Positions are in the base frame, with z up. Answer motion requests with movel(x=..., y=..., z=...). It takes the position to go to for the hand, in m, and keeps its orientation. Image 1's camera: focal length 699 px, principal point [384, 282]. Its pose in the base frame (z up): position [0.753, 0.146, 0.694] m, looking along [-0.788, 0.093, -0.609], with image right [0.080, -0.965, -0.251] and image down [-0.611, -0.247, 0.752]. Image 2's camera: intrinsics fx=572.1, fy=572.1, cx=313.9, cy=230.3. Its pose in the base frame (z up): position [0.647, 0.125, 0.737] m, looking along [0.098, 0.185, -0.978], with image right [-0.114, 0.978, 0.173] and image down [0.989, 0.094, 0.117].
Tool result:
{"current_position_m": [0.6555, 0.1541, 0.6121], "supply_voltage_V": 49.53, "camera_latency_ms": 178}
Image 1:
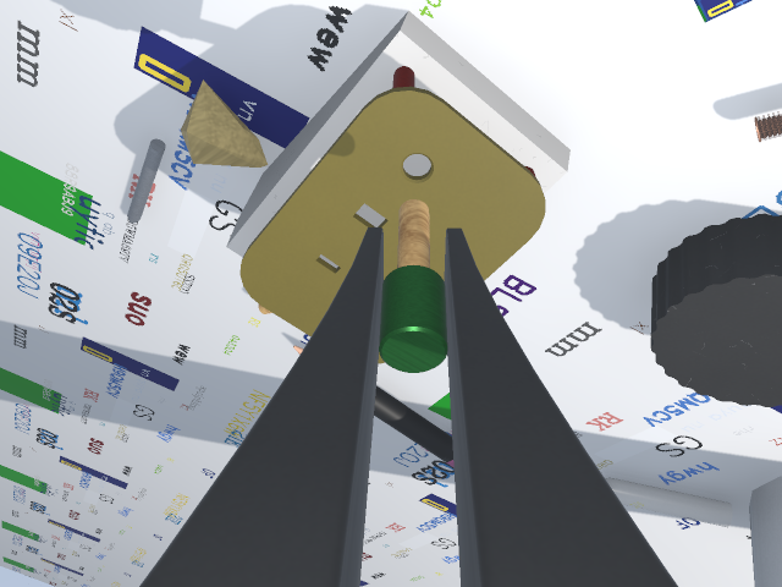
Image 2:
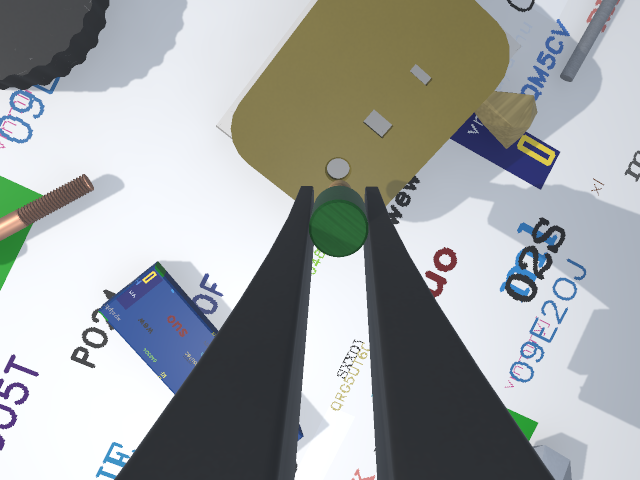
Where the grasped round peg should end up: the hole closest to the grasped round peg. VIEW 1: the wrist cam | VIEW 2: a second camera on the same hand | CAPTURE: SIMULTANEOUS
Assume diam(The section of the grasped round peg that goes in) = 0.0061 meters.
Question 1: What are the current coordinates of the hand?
[0.6555, 0.1541, 0.6121]

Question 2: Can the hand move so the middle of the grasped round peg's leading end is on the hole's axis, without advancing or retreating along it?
movel(x=0.6556, y=0.1535, z=0.6120)
